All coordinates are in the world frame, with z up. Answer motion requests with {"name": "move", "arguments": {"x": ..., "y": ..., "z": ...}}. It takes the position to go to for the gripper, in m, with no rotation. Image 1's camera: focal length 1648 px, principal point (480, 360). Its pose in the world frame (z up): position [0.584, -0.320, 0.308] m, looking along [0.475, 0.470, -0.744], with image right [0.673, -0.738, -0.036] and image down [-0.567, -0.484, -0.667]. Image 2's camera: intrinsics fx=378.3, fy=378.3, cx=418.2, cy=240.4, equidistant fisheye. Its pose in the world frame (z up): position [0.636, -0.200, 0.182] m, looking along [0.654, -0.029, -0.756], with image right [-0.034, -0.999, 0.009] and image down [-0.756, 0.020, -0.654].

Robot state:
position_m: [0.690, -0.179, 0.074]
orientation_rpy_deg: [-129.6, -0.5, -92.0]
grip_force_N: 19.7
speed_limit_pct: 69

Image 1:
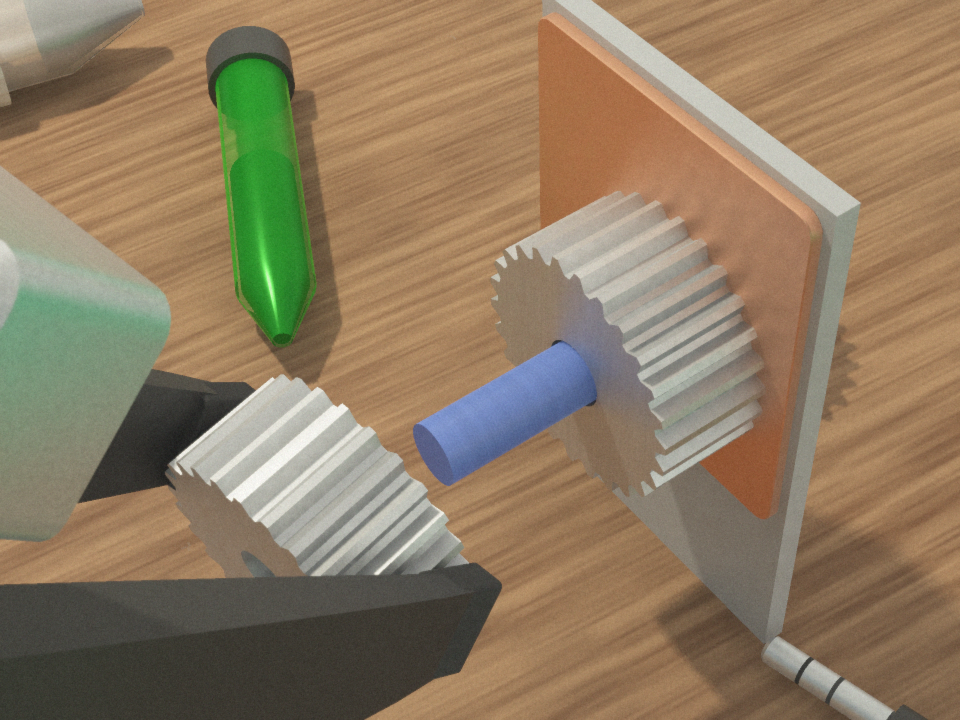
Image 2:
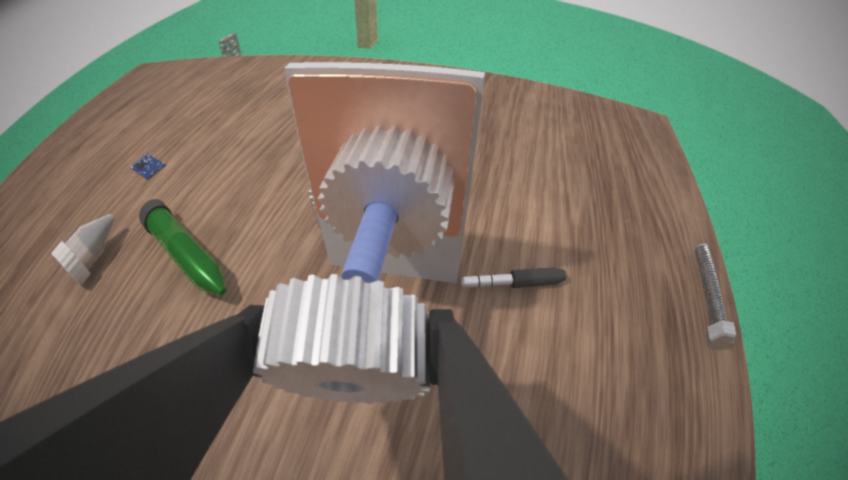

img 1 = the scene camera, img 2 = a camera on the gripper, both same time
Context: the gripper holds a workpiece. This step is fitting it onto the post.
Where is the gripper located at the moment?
[0.690, -0.179, 0.074]

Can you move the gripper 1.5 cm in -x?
{"name": "move", "arguments": {"x": 0.675, "y": -0.179, "z": 0.074}}

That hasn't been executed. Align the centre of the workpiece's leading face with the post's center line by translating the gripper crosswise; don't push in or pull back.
{"name": "move", "arguments": {"x": 0.690, "y": -0.179, "z": 0.074}}
